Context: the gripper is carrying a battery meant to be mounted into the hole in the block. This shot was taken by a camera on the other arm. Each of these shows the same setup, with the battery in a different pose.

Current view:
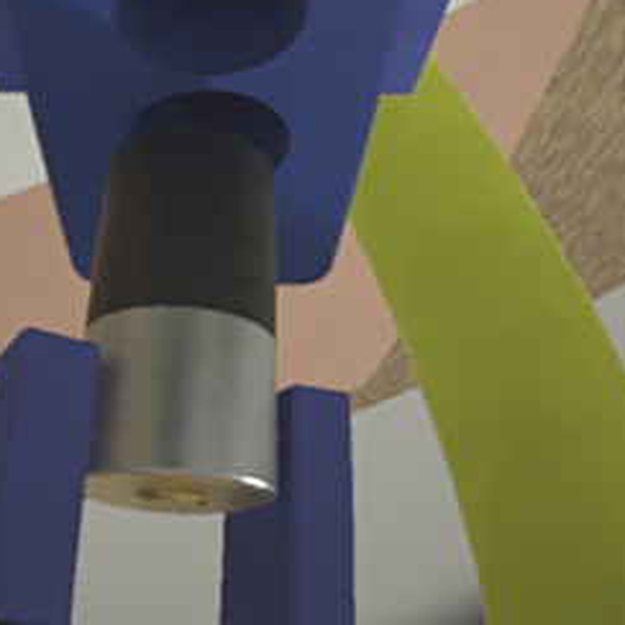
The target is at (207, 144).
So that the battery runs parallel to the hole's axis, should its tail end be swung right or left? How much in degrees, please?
Right, 2°
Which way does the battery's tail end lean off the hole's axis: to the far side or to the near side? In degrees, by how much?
Near side, 1°

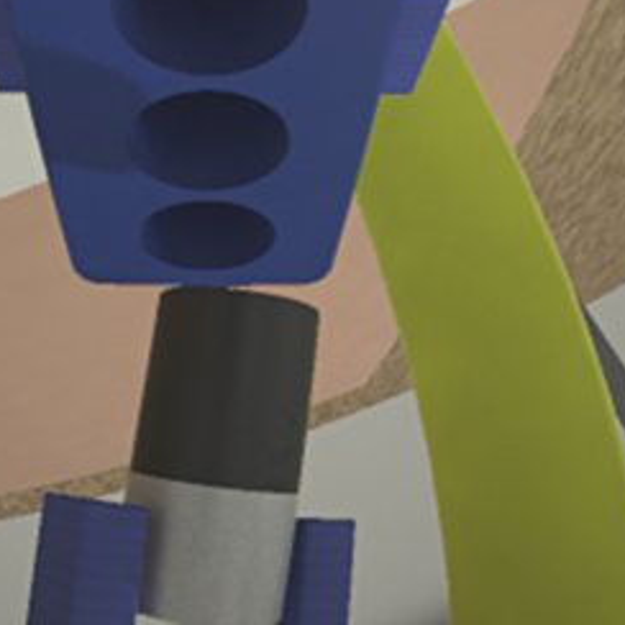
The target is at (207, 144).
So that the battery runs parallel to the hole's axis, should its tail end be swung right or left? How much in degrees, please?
Right, 9°
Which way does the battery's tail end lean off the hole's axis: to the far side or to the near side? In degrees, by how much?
Far side, 14°

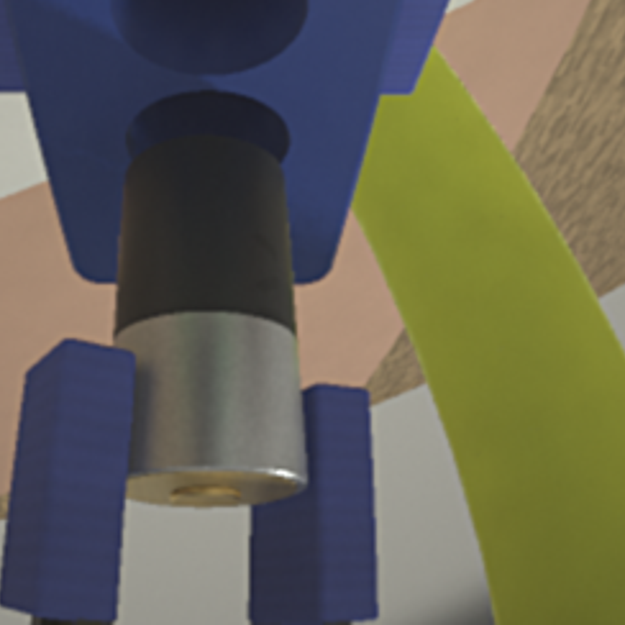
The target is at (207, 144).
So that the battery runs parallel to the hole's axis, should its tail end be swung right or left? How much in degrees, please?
0°
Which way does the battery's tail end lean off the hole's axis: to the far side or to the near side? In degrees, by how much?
0°

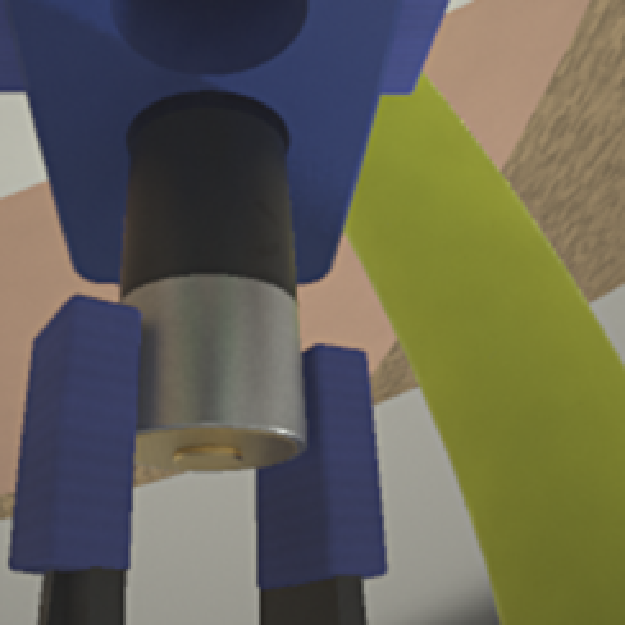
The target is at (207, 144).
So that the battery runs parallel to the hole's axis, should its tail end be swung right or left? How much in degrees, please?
0°
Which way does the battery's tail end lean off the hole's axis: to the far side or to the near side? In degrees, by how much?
0°

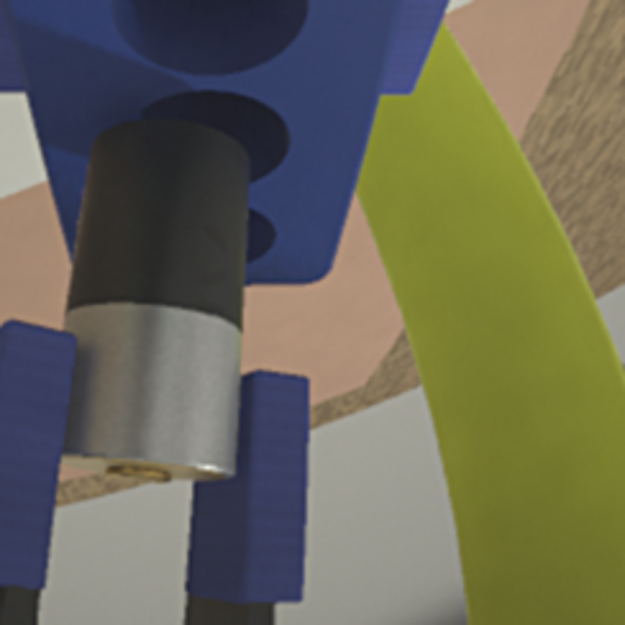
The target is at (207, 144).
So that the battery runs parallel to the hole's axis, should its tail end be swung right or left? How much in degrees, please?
Right, 3°
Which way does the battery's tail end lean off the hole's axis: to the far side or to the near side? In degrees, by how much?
Far side, 7°

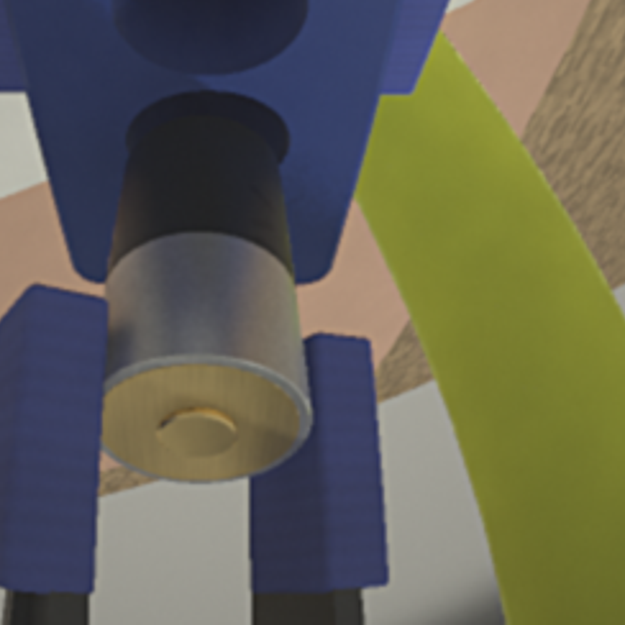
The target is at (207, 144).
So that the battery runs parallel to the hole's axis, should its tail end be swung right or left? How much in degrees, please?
0°
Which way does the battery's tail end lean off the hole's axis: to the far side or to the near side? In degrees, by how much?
Near side, 20°

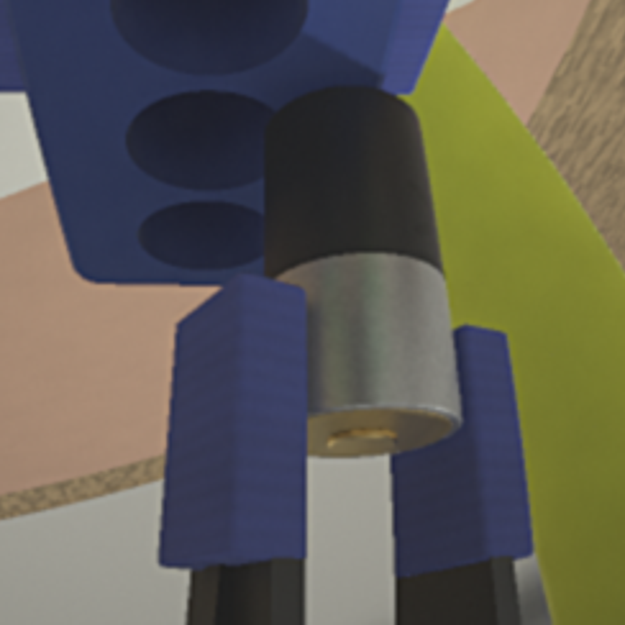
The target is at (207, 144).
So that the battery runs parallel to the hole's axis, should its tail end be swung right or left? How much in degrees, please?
Right, 3°
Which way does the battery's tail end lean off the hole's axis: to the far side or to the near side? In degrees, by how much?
0°

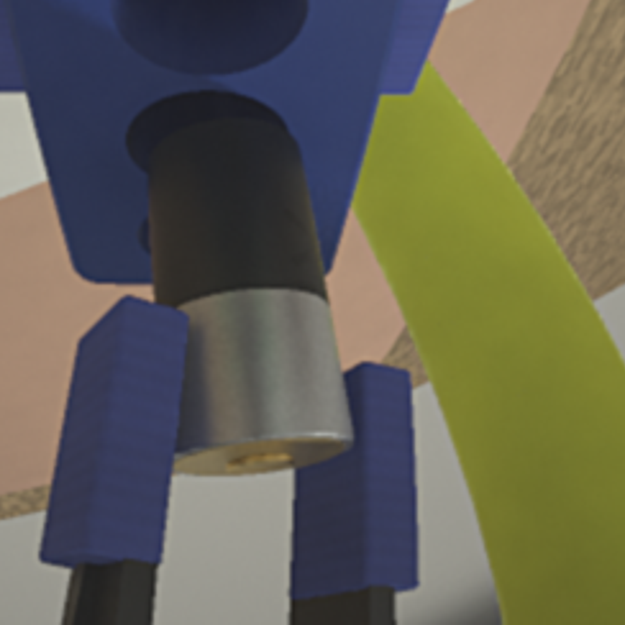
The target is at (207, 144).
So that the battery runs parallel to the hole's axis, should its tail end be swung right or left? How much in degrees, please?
Left, 5°
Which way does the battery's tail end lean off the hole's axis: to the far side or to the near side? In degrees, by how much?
Far side, 3°
